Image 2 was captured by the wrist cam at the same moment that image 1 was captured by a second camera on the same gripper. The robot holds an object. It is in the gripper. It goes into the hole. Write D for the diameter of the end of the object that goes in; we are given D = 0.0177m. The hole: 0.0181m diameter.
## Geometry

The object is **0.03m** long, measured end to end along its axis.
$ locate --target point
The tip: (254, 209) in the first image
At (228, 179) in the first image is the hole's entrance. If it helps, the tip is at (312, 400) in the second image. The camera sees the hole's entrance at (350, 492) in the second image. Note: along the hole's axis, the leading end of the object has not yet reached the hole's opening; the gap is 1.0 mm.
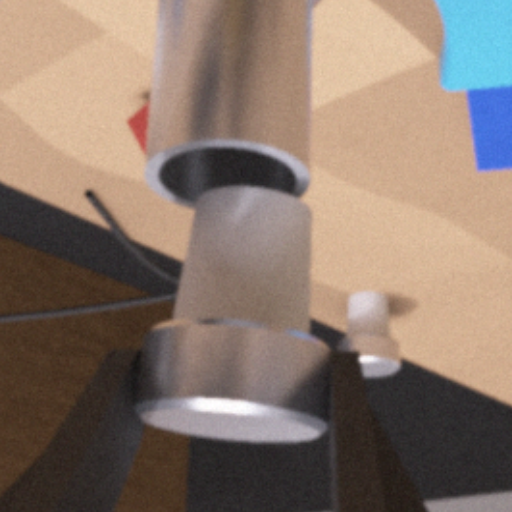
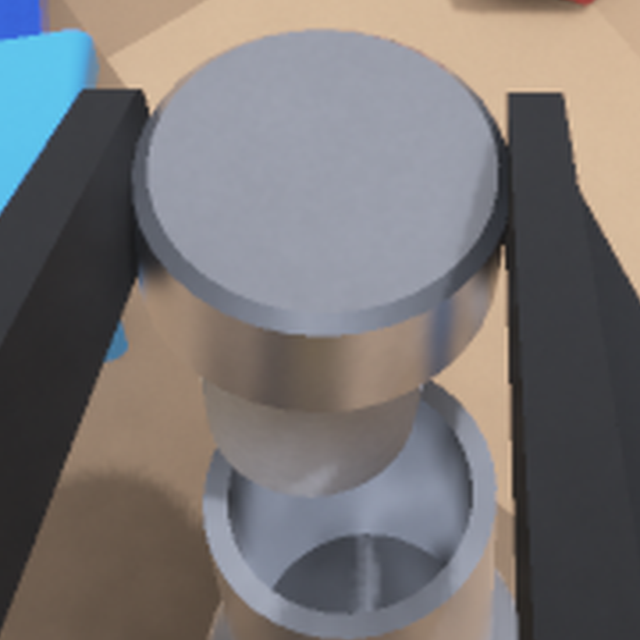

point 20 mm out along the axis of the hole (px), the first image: (221, 325)
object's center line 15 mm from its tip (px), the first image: (242, 315)
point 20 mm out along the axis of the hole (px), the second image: (338, 364)
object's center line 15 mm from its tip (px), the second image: (318, 289)
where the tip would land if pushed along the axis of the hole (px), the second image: (312, 406)
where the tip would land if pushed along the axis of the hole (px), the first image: (254, 202)
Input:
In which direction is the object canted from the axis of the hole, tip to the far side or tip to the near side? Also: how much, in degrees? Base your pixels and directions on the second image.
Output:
3 degrees to the near side
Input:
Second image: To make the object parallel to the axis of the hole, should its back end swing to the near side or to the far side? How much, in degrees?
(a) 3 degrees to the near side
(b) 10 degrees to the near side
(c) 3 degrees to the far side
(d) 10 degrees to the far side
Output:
a
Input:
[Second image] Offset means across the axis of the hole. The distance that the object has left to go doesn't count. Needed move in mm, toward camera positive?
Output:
7 mm
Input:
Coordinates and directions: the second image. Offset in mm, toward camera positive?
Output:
-7 mm
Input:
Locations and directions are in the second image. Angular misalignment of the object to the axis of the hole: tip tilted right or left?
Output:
left
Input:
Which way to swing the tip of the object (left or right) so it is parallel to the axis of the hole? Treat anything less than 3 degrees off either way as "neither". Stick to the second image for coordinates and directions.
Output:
right
